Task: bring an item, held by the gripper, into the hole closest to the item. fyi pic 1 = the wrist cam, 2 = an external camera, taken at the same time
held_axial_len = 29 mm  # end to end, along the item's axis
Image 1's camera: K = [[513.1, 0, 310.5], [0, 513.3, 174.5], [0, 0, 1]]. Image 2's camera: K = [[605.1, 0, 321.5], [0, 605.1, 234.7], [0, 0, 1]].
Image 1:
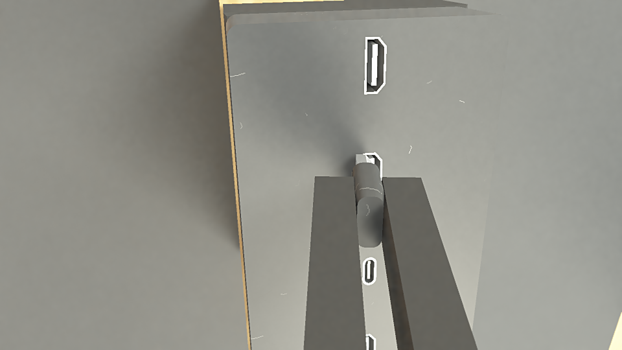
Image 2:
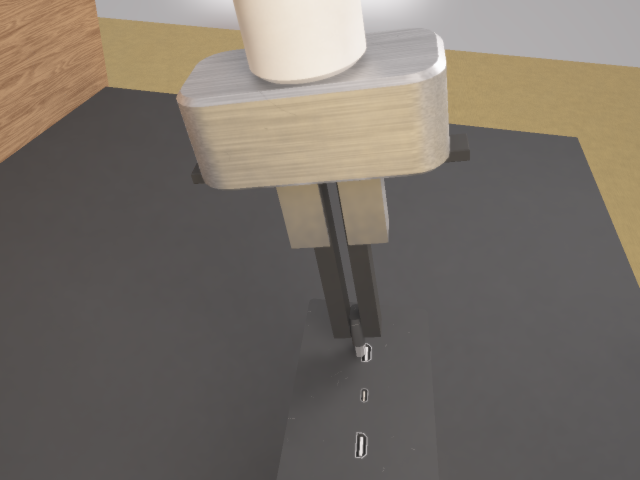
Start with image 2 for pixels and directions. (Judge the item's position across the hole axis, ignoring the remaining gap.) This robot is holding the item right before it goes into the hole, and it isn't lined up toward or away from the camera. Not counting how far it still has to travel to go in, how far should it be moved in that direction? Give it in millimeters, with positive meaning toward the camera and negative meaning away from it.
+1.0 mm
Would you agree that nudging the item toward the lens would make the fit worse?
No
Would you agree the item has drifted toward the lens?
No
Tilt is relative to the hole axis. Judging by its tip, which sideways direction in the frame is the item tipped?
Right
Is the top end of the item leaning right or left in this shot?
Left.
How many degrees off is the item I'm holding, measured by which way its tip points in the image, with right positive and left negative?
11°
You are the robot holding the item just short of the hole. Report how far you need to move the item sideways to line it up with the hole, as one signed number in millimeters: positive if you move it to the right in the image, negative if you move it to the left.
+3.2 mm
